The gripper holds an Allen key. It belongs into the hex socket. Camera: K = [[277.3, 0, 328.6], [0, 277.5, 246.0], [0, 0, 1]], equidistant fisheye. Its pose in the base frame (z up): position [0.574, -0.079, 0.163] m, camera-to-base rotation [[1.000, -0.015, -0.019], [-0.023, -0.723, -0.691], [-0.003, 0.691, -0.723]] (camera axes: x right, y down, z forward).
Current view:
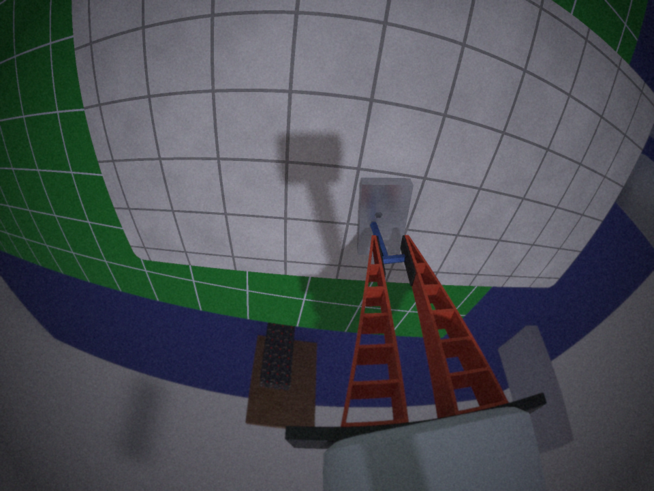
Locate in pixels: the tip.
[373, 224]

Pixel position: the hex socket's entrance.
[378, 215]

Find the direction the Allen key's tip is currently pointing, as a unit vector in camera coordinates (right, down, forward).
[-0.10, -0.69, 0.72]

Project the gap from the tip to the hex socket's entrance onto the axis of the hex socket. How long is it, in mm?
1.3 mm

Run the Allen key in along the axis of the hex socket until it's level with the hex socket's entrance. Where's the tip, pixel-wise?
[373, 223]

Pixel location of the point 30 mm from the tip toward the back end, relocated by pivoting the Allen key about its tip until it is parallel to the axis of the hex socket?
[378, 254]

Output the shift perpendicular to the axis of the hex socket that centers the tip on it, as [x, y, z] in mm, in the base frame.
[3.1, 7.3, 0.0]

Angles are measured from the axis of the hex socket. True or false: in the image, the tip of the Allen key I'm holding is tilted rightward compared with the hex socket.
False

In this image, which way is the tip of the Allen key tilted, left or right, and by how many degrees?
Left, 6 degrees

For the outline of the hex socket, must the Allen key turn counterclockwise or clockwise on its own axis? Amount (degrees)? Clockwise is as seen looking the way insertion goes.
Can't tell exactly from this view: somewhere between 32° clockwise and 7° counterclockwise. A closer look or another angle would help.

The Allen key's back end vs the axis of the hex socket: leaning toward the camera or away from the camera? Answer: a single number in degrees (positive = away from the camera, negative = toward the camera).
2

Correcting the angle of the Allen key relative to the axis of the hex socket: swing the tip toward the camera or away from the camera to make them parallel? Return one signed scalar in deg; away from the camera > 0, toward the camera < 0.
2

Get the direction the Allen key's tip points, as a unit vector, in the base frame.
[-0.11, 0.01, -0.99]

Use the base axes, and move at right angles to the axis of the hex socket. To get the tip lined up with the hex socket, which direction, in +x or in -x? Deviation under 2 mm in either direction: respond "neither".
+x

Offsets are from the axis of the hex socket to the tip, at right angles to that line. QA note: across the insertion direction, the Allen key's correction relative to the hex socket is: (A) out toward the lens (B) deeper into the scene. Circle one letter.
A

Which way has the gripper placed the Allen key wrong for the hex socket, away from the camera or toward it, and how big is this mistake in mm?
Away from the camera, 6.4 mm.

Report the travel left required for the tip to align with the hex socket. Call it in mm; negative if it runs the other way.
-4.7
